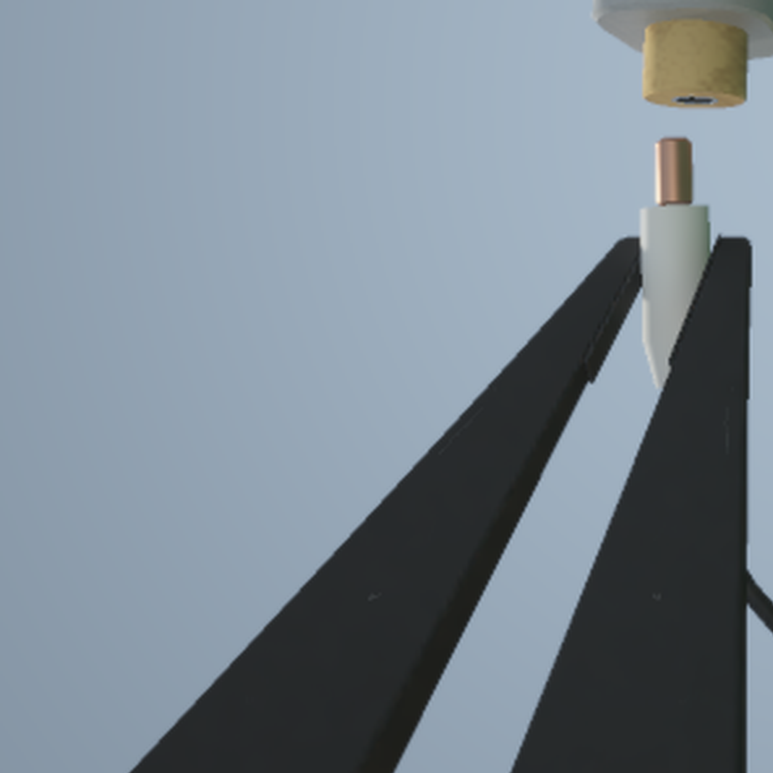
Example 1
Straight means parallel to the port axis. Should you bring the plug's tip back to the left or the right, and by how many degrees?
The right, 3°

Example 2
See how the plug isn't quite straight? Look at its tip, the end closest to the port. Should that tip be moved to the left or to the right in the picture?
Right

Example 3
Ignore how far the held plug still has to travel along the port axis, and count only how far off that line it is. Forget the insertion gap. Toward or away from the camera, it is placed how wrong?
Too much toward the camera

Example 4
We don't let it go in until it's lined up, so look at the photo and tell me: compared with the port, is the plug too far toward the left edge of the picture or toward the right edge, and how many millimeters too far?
Toward the left edge, 3 mm
